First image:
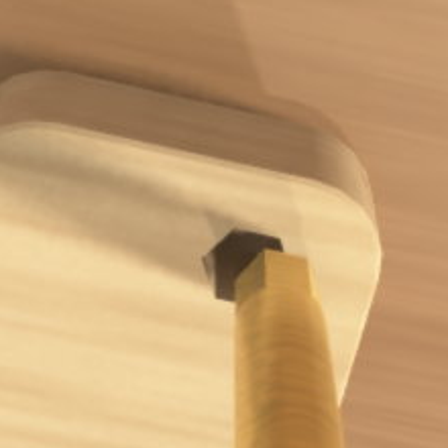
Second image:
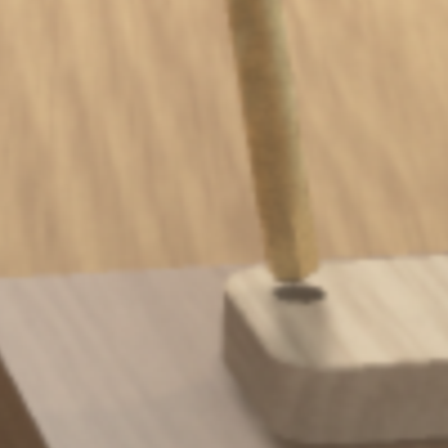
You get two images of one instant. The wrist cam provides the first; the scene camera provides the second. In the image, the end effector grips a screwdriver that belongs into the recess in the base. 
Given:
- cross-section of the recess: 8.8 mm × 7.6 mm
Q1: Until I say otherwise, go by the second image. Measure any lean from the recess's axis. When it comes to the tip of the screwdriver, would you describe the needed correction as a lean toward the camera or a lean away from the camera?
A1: Toward
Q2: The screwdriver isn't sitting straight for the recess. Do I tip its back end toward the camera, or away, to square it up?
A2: Away
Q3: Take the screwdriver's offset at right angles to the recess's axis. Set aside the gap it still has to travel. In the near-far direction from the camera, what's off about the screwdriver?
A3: It's too far from the camera.
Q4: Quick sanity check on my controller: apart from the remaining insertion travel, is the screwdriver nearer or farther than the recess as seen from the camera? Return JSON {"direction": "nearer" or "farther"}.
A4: {"direction": "farther"}
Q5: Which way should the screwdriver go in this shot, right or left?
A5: It should go right.
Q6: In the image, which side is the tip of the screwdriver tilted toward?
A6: Right
